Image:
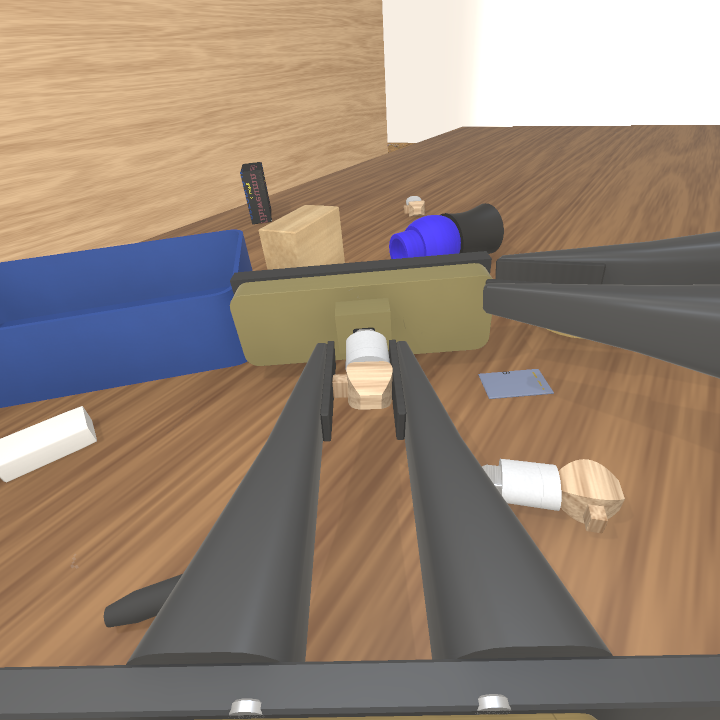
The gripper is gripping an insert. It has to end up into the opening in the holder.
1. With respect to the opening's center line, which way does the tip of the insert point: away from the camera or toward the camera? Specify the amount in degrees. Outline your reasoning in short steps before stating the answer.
If it were straight, the insert would be seen about 32° from end-on
It's seen about 31° from end-on
Its back end leans 32 - 31 = 1° toward the camera, so its tip points away from the camera
Answer: away, 1 degree
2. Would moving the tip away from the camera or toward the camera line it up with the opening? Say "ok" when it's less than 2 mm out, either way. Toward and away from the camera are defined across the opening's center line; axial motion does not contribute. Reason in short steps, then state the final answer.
Tip at (365, 332), opening at (364, 333)
Gap along the axis ≈ 6.4 mm
Pushed straight in, it lands at (364, 324)
Its miss has a component of 9.1 px toward the camera
Scale that way ≈ 2.11 px/mm
Offset = 9.1 / 2.11 = 4.3 mm
Answer: away
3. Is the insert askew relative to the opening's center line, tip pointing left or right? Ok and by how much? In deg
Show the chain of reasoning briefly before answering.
Tip at (365, 332)
30 mm back along its center line: (369, 379)
If it were straight, that would be at (367, 380)
The difference has a component of 1.3 px right
At about 3.04 px/mm, that's 1.3 / 3.04 = 0.4 mm
Its back end leans asin(0.4 / 30) = 1° that way, so its tip points left
Answer: left, 1 degree
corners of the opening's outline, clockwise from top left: (353, 329), (374, 327), (375, 337), (354, 339)
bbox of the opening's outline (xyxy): [353, 327, 375, 339]
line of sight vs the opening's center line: 32 degrees
